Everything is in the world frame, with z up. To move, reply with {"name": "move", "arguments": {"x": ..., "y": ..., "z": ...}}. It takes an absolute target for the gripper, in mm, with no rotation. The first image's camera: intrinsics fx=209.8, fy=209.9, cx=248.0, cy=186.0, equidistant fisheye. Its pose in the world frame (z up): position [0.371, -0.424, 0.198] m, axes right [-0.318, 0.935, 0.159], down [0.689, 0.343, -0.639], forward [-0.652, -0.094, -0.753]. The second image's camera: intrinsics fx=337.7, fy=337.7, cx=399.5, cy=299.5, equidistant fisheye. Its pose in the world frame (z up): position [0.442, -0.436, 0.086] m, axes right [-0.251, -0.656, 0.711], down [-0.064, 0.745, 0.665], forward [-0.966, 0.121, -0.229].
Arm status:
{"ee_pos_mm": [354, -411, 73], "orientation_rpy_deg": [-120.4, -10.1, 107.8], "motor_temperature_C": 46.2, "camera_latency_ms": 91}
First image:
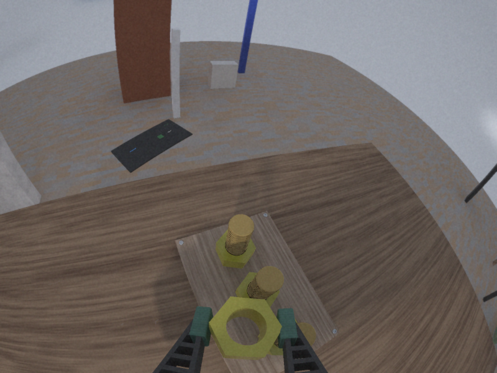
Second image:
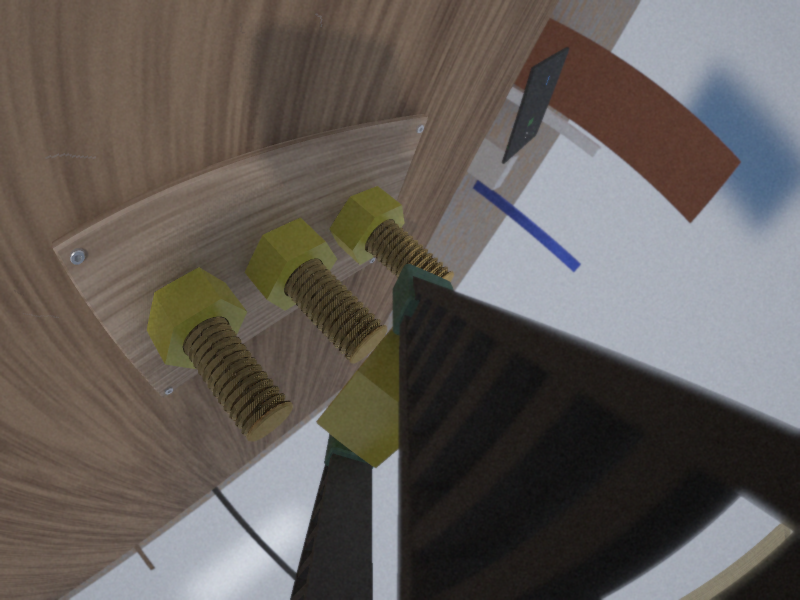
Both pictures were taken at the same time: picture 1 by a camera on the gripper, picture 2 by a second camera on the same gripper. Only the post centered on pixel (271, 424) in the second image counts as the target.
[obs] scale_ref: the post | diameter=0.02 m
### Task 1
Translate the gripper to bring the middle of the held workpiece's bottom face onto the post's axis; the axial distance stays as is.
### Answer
{"name": "move", "arguments": {"x": 345, "y": -371, "z": 73}}
